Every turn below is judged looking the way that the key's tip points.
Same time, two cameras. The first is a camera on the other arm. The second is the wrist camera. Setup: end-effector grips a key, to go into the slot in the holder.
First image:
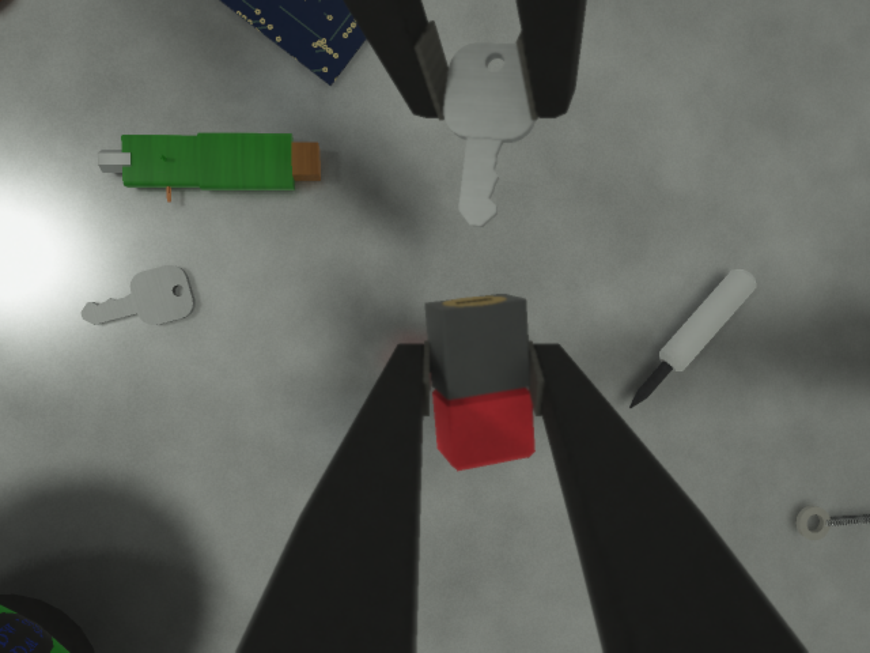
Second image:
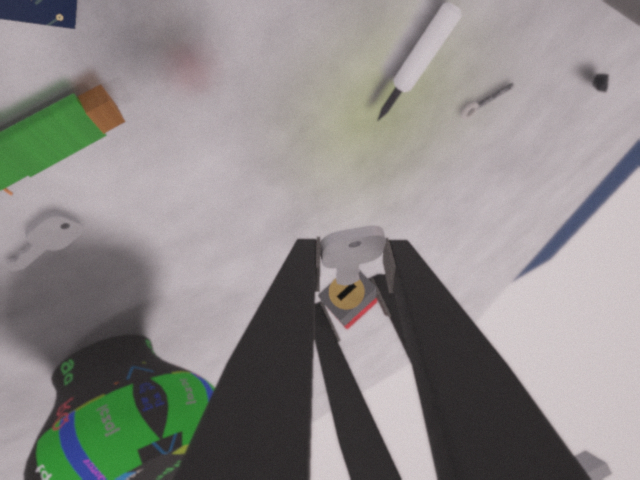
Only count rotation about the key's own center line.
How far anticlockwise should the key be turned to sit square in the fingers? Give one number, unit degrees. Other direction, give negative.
-11.8
